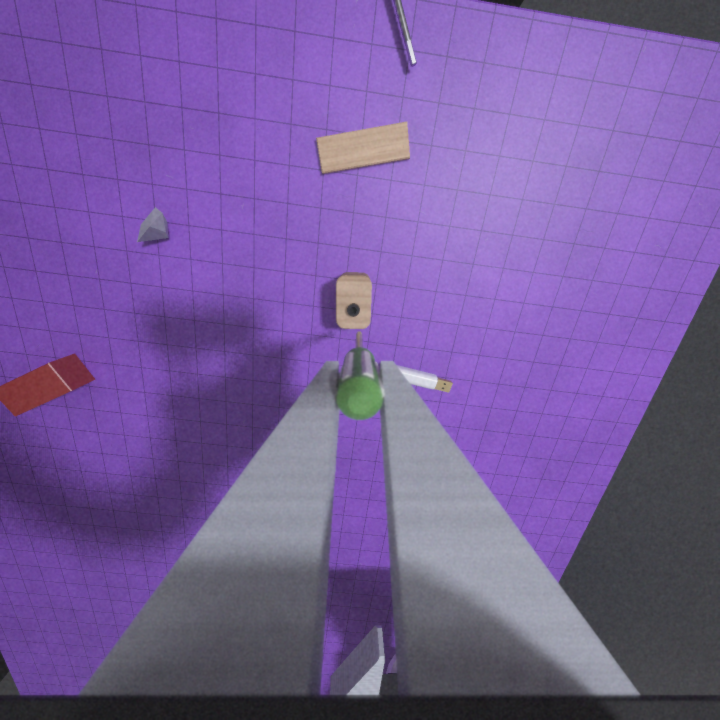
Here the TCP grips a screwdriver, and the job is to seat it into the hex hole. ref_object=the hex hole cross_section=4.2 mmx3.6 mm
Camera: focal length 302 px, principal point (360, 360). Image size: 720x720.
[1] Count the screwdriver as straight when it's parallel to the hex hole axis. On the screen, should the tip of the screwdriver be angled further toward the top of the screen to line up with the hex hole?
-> Yes

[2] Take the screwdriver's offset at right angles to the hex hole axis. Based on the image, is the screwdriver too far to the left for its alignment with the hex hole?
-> No

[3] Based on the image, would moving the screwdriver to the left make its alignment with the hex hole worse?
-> No

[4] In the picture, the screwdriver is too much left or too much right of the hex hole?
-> Too much right

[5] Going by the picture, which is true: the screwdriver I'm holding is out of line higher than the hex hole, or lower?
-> lower
